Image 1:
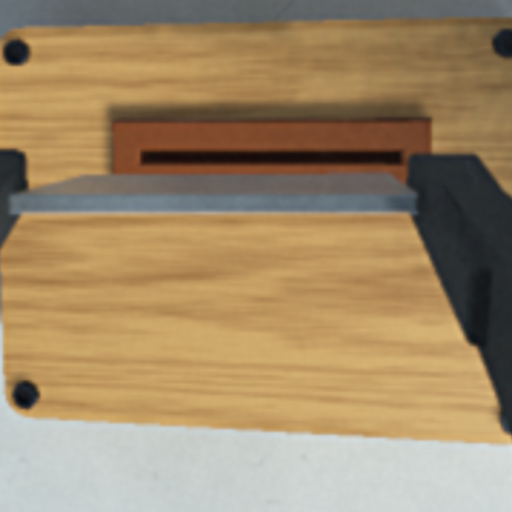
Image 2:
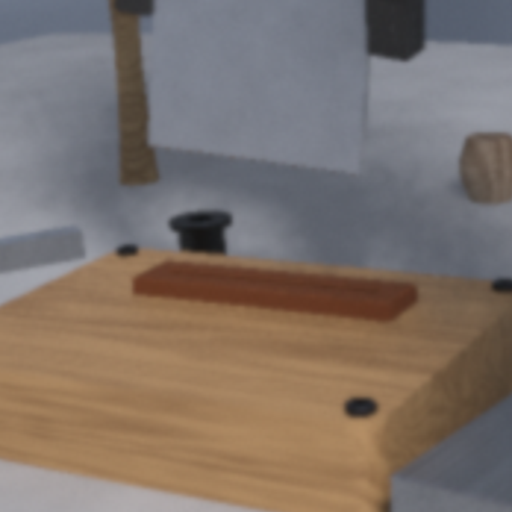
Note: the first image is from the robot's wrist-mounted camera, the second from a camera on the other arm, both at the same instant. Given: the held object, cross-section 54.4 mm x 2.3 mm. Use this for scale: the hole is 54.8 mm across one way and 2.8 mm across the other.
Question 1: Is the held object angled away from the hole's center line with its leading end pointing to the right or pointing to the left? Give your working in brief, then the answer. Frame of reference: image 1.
Leading end at (234, 180)
30 mm back along its center line: (217, 195)
If it were straight, that would be at (201, 215)
The difference has a component of 16.5 px to the right
At about 6.77 px/mm, that's 16.5 / 6.77 = 2.4 mm
Its tail end leans asin(2.4 / 30) = 5° that way, so its leading end points to the left
Answer: left
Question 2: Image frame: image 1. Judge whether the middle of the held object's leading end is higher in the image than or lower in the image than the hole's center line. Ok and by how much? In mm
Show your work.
Leading end at (234, 180), hole at (267, 156)
Gap along the axis ≈ 28.3 mm
Pushed straight in, it lands at (256, 157)
Its miss has a component of 0.8 px toward the bottom of the picture
Scale that way ≈ 4.79 px/mm
Offset = 0.8 / 4.79 = 0.2 mm
Answer: 0.2 mm lower
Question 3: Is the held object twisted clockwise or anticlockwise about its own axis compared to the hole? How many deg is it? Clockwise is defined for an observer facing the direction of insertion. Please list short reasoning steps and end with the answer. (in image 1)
Across its leading end, its midline runs from (234, 174) to (234, 187)
Matched to the hole, that would run from (234, 174) to (234, 187)
So it's rolled about 0°
Answer: 0 deg
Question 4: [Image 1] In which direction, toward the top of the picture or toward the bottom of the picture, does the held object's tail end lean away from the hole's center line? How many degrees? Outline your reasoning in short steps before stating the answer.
Leading end at (234, 180)
30 mm back along its center line: (217, 195)
If it were straight, that would be at (201, 215)
The difference has a component of 20.5 px toward the top of the picture
At about 6.86 px/mm, that's 20.5 / 6.86 = 3.0 mm
Its tail end leans asin(3.0 / 30) = 6° that way, so its leading end points toward the bottom of the picture
Answer: 6 deg up
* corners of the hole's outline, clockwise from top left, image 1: (139, 150), (401, 150), (401, 164), (140, 163)
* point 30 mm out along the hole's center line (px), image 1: (246, 181)
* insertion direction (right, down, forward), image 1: [0.18, -0.02, 0.98]
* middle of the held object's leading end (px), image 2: (251, 158)
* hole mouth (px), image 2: (269, 279)
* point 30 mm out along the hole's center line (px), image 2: (260, 151)
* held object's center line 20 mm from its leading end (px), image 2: (256, 70)
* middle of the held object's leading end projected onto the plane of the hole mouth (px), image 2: (260, 279)
